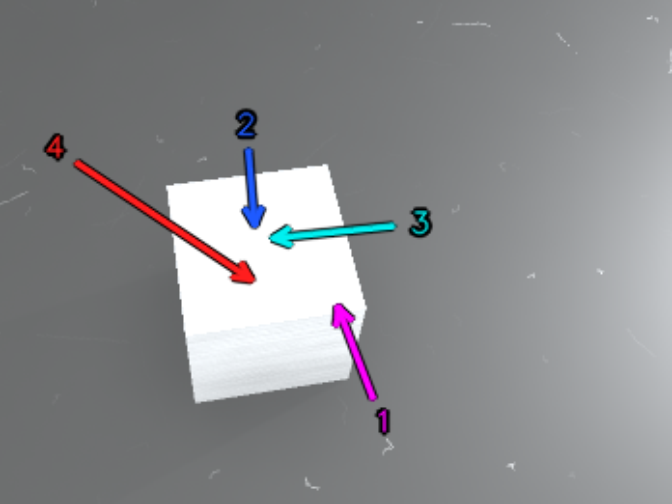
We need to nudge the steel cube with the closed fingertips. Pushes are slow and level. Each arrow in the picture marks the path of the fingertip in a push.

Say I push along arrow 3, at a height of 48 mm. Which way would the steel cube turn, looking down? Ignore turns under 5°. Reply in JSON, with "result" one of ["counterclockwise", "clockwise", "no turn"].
{"result": "counterclockwise"}
